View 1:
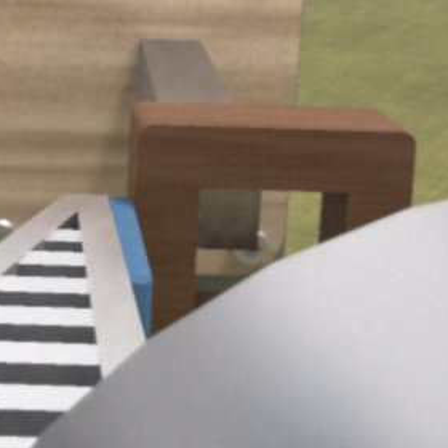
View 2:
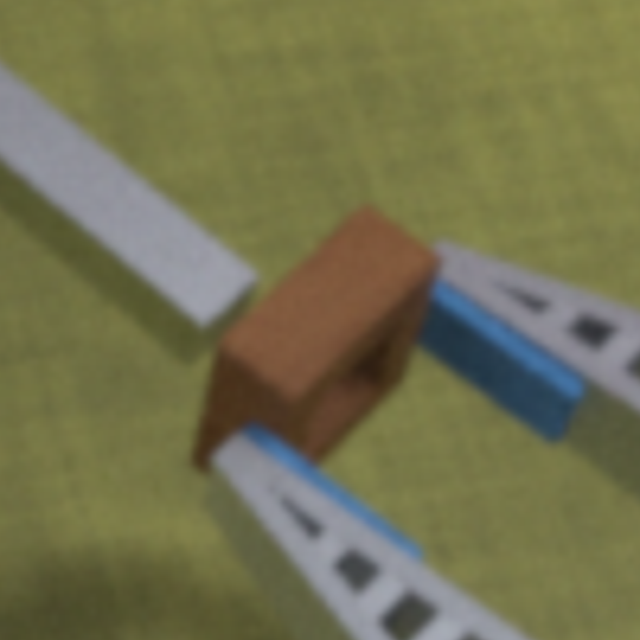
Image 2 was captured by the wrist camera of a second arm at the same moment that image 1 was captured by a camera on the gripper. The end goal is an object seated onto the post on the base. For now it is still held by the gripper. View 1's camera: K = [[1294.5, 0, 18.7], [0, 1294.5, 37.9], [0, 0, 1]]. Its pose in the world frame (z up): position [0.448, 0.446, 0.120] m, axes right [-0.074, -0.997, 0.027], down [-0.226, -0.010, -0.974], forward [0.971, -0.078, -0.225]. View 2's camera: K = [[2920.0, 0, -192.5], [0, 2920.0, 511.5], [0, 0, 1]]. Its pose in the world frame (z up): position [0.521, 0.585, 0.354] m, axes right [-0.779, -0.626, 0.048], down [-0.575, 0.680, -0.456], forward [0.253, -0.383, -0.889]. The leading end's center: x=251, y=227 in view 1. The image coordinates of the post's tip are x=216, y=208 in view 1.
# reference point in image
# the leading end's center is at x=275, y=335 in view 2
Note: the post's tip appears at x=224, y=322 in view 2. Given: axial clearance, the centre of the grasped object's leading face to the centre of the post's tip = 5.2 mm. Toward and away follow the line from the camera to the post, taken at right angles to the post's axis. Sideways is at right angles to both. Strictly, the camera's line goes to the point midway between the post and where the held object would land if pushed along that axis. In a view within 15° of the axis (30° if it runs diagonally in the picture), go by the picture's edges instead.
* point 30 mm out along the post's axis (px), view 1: x=258, y=329
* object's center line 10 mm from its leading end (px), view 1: x=268, y=258
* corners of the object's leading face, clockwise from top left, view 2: x=214, y=342, x=368, y=197, x=330, y=329, x=186, y=467
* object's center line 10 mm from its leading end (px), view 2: x=344, y=386
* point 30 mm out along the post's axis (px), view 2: x=427, y=490
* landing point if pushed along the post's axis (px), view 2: x=241, y=307
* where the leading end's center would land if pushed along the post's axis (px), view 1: x=244, y=210
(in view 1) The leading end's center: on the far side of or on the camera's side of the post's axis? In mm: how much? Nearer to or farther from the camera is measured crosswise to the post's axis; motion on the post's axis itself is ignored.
far side, 1.2 mm
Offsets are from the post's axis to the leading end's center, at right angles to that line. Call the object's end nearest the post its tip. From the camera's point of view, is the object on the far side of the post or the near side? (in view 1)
The far side
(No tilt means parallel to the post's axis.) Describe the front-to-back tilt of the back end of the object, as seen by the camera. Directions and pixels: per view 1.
Leaning toward the camera
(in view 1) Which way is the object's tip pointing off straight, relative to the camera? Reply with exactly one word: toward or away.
away
